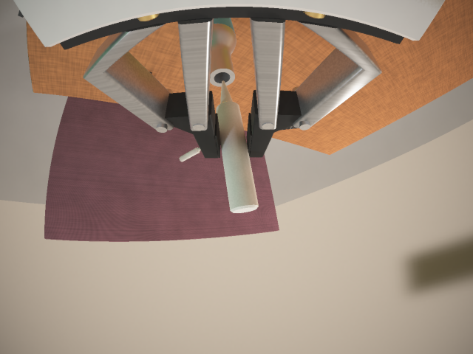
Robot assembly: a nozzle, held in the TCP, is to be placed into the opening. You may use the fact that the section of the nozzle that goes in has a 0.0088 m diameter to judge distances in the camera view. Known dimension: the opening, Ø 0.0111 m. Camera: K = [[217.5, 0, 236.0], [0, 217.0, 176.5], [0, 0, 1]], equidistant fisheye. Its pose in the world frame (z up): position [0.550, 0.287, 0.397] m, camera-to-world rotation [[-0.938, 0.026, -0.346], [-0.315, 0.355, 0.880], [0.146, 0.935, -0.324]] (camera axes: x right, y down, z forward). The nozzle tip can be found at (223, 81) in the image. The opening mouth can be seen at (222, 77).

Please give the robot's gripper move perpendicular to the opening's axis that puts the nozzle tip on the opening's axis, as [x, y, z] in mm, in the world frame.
[-1.7, 4.9, 0.0]

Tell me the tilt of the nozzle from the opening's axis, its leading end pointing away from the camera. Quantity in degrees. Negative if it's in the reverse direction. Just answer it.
0

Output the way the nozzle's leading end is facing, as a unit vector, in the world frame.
[0.01, 0.00, -1.00]

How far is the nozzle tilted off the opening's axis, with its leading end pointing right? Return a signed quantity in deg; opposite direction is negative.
0

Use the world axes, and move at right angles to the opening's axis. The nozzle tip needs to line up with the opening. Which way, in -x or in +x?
-x

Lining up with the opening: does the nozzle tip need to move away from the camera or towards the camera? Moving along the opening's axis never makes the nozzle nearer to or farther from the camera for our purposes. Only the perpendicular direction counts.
away

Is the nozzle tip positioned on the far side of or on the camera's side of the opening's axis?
camera's side

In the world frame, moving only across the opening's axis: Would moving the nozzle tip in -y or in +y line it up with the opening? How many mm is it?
+y, 4.9 mm

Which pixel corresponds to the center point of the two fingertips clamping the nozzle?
(233, 147)

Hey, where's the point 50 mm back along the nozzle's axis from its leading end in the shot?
(234, 149)

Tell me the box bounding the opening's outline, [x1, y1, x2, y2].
[214, 72, 230, 83]

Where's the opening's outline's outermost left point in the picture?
(214, 79)

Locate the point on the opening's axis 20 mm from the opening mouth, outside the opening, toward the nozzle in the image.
(225, 99)

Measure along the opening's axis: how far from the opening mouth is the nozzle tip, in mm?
8.9 mm

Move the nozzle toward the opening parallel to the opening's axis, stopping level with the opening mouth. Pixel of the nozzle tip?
(221, 72)

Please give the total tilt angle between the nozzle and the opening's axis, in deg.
0°
